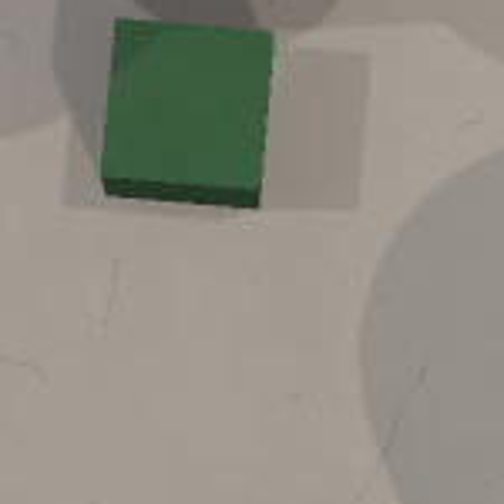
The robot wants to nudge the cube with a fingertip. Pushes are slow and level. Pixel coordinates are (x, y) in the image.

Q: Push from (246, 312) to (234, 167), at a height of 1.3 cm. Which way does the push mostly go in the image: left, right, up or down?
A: up

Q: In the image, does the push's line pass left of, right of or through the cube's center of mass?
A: Right of it

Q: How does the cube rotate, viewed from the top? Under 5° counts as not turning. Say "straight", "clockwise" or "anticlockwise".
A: anticlockwise
